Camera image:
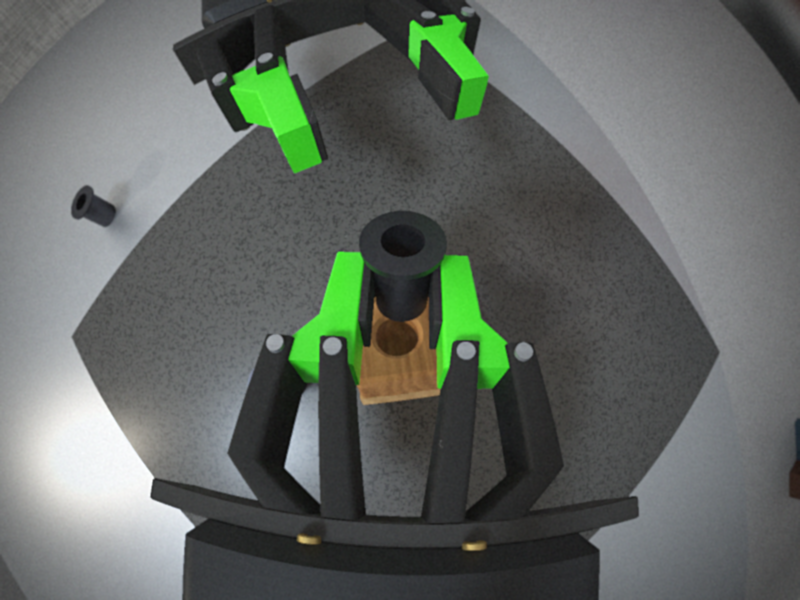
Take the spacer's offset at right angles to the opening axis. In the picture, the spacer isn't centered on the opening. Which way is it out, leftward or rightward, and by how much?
Rightward, 2.7 mm
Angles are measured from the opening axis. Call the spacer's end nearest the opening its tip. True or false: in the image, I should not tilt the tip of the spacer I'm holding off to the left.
True
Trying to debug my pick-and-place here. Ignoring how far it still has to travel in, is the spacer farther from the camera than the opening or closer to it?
Closer
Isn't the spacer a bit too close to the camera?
Yes
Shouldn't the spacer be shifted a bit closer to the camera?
No
